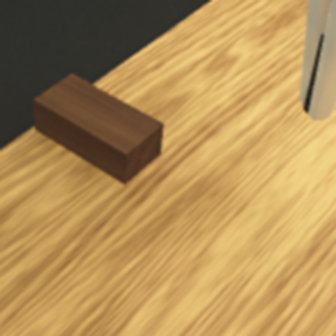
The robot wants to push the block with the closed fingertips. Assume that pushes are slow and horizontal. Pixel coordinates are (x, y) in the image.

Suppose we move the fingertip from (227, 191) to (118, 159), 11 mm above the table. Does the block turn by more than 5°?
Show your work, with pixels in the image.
In the image, it goes mostly left.
The center of mass is at (97, 126). Projected to the push's height, it's at (97, 121).
The push's line passes below the center of mass.
Pushing left, below the center of mass, turns it clockwise.
Answer: Yes
